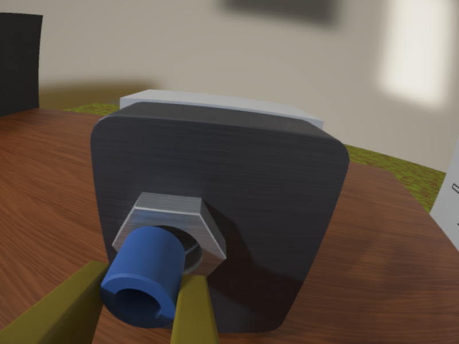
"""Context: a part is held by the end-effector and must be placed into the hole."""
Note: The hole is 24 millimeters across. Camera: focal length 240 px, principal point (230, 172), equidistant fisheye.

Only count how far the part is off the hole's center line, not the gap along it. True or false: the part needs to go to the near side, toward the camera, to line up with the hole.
False
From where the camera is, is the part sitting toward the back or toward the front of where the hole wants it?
front
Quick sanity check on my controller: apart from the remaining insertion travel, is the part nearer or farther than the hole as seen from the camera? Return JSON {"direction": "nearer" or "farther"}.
{"direction": "nearer"}
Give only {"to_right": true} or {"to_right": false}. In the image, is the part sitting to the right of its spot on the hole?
{"to_right": false}
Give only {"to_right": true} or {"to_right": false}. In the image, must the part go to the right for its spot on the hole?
{"to_right": true}
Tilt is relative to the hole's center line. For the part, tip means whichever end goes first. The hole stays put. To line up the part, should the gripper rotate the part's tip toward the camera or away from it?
Rotate the tip 7.2° toward the camera.
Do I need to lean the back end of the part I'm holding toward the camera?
No.
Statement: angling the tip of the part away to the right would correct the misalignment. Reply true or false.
false
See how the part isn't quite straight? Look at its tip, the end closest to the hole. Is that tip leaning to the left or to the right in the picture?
Right
